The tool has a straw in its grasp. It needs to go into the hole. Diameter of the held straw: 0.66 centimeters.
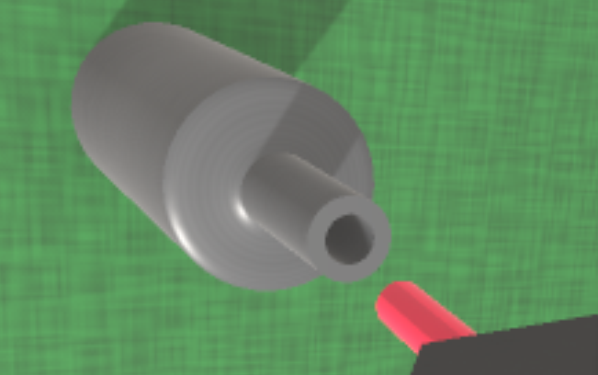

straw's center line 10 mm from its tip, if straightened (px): (433, 328)
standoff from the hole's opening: 26.4 mm
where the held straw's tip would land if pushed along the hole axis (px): (327, 251)
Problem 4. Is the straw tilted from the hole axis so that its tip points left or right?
right
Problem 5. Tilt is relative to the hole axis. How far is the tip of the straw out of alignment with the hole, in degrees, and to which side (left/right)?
5.0 degrees, right
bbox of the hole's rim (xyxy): [325, 214, 374, 264]
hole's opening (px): (350, 239)
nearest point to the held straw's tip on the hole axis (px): (425, 291)
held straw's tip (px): (400, 304)
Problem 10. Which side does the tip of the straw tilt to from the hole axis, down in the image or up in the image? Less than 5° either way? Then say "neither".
neither
